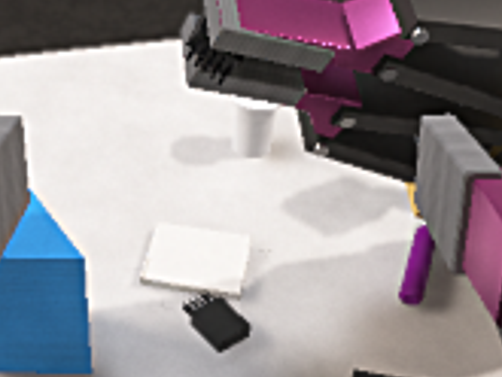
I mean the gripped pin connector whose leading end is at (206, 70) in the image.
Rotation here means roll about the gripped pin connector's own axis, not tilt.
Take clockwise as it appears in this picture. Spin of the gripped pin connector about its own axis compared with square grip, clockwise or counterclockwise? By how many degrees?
11° clockwise

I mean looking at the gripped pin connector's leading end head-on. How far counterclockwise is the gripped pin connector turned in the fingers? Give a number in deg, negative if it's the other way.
-11
